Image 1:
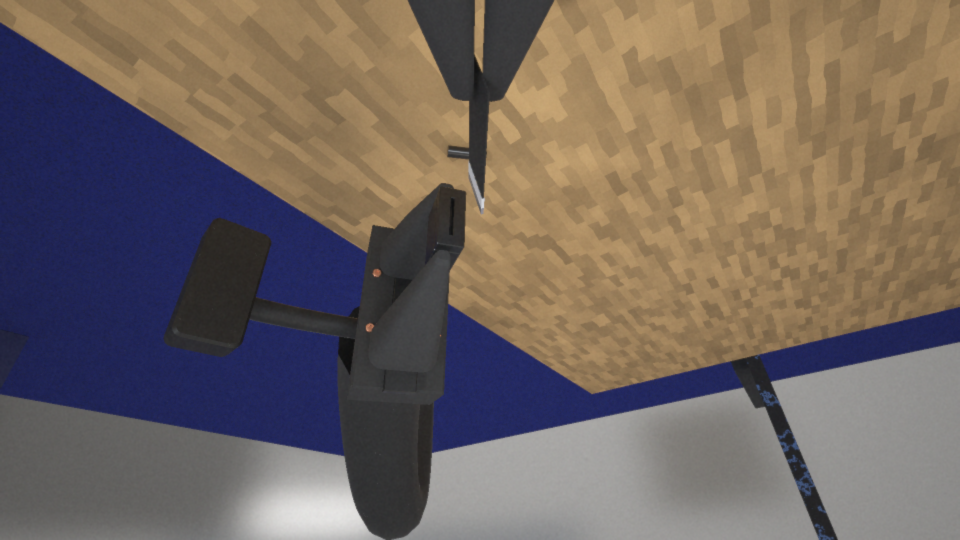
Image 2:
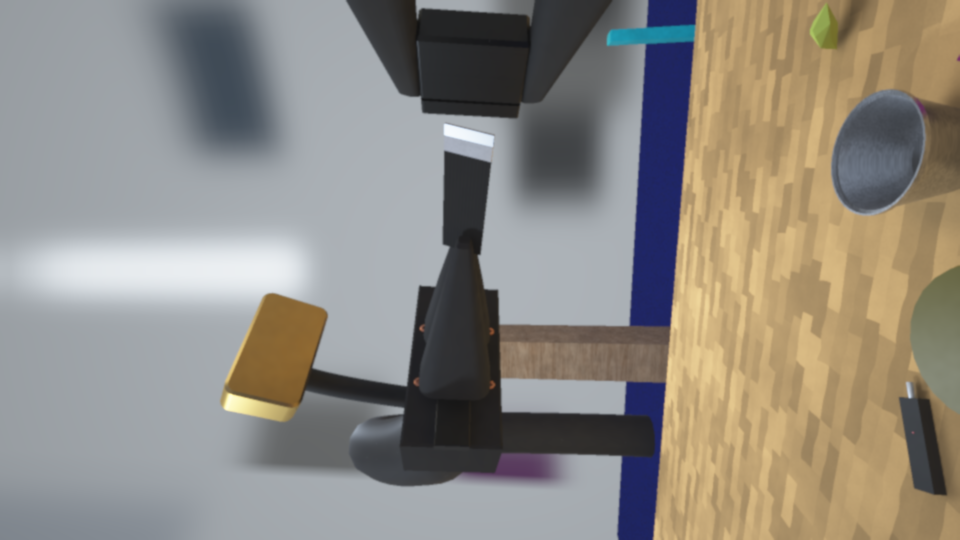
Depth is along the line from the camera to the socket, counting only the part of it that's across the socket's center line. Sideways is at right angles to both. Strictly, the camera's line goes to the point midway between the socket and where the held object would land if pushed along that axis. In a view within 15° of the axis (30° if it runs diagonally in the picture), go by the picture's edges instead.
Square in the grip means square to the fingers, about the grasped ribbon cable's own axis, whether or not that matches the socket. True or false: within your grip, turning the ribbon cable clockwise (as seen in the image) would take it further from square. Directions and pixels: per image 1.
False

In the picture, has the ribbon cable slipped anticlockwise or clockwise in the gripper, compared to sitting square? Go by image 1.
anticlockwise

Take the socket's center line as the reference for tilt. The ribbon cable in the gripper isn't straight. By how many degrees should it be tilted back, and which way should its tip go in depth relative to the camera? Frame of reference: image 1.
7°, tip toward the camera

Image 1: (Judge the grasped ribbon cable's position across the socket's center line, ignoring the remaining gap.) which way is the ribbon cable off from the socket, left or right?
right

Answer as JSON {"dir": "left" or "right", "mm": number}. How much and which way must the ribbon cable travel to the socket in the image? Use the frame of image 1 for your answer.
{"dir": "left", "mm": 4}

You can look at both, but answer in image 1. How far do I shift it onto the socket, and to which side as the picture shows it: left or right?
4 mm to the left

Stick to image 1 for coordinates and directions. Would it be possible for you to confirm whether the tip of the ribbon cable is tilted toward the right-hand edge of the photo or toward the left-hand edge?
It is tilted toward the right-hand edge.

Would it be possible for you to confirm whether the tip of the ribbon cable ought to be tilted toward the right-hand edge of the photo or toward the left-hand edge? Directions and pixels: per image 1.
It ought to be tilted toward the left-hand edge.

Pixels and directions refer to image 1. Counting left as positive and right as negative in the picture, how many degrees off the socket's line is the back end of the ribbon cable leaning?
15°

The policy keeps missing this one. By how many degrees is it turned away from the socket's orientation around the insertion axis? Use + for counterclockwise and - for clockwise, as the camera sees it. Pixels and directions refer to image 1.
17°

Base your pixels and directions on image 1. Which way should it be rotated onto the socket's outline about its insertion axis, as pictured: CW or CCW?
CW
